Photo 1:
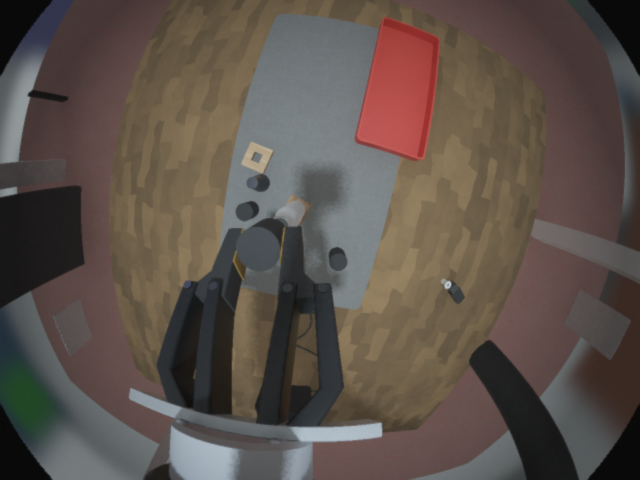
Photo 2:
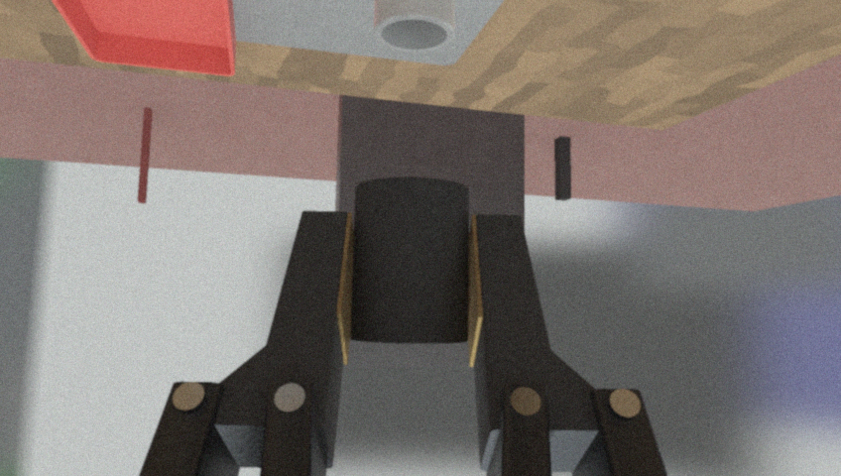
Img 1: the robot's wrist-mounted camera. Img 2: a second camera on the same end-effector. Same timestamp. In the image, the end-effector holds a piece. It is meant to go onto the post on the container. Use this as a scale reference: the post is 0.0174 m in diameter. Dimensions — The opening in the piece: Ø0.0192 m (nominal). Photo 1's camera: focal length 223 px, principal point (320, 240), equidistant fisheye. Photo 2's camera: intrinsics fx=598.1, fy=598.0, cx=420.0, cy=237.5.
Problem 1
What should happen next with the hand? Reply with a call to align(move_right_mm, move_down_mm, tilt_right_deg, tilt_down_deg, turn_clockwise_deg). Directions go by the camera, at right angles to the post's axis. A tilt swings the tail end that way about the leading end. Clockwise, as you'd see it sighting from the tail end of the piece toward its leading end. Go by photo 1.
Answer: align(0.3, 0.2, 0, 0, 0)
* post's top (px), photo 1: (279, 226)
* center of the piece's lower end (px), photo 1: (270, 236)
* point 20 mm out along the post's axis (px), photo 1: (274, 232)
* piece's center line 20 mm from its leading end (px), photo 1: (262, 244)
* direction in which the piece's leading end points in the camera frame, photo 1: [0.00, -0.24, 0.97]
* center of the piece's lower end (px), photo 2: (412, 188)
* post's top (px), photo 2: (414, 35)
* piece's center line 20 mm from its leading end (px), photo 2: (410, 284)
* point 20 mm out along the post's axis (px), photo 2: (412, 125)
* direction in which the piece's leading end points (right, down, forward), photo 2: [0.02, -0.99, 0.11]
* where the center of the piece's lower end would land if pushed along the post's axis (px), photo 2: (415, 35)
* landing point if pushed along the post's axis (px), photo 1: (279, 226)
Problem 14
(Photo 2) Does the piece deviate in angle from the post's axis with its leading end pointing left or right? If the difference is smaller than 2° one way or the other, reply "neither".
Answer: neither
